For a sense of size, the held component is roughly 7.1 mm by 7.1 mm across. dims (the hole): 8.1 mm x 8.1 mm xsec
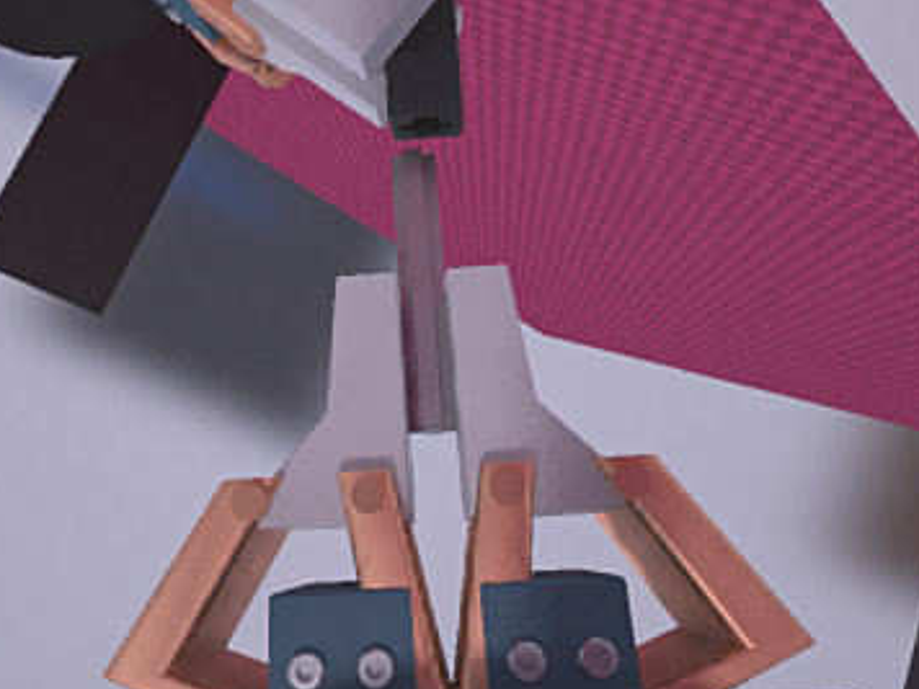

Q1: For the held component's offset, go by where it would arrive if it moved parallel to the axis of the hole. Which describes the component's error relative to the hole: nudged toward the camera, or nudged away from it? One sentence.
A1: It's nudged away from the camera.
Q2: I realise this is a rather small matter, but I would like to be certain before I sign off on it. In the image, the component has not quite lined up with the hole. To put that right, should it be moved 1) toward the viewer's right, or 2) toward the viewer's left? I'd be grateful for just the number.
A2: 1
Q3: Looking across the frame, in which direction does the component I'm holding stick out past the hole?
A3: To the left.
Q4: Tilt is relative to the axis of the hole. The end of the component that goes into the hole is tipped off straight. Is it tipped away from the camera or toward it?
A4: away
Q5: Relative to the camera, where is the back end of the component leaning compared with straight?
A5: Toward the camera
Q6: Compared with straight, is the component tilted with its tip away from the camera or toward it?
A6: It's tilted with its tip away from the camera.
